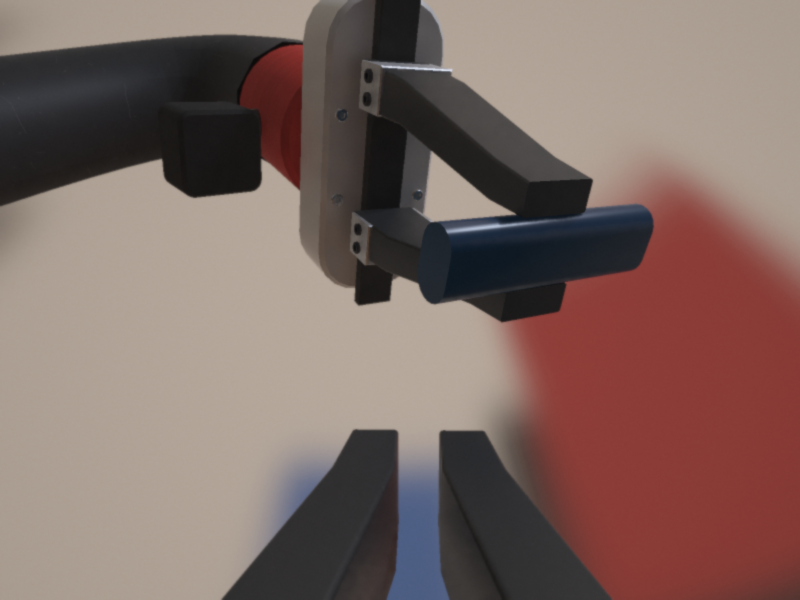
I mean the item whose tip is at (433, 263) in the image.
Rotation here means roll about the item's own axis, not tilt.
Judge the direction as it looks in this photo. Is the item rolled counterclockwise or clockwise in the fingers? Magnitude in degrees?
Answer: clockwise, 3 deg
